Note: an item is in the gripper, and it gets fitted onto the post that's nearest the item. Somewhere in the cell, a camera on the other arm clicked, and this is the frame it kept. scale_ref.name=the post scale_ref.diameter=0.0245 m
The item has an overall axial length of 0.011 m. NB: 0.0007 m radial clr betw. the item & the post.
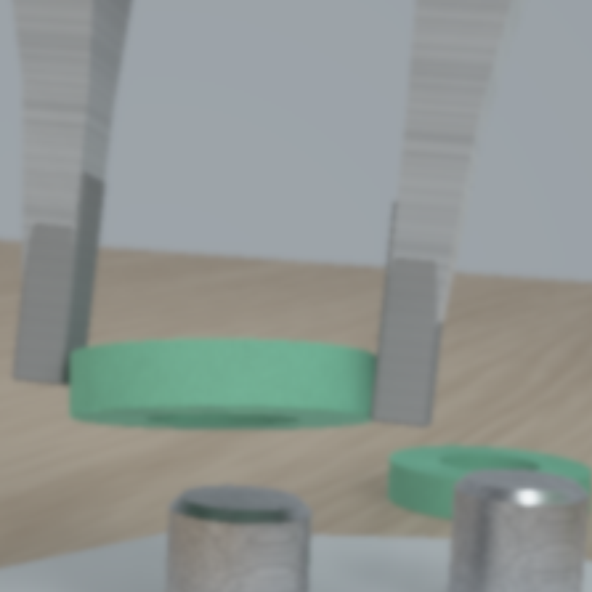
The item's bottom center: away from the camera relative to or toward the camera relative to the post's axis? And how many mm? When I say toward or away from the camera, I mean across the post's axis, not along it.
Hard to tell from this view: probably between 6 mm toward and 4 mm away. A closer look or another angle would help.
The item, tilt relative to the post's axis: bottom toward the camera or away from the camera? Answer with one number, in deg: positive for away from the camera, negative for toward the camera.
-14
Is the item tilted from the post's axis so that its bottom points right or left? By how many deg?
right, 2 deg
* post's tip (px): (241, 497)
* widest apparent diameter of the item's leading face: 307 px
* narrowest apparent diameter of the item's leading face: 24 px
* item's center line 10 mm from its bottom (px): (223, 360)
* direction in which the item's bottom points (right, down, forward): [-0.01, 0.99, -0.11]
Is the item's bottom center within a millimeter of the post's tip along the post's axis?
no
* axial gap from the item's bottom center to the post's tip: 13 mm
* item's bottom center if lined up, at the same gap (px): (244, 419)
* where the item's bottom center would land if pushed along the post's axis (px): (219, 497)
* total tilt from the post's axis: 14 deg
